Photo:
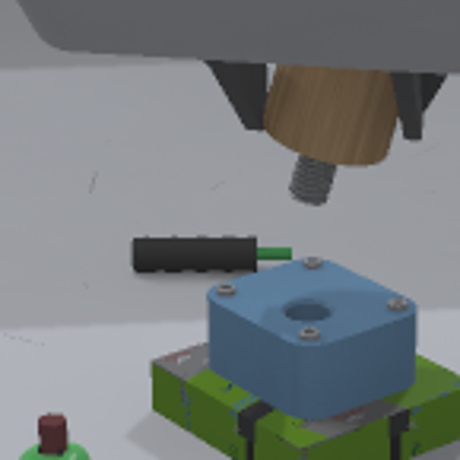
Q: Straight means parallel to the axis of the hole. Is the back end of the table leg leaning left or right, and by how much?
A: Right, 15°
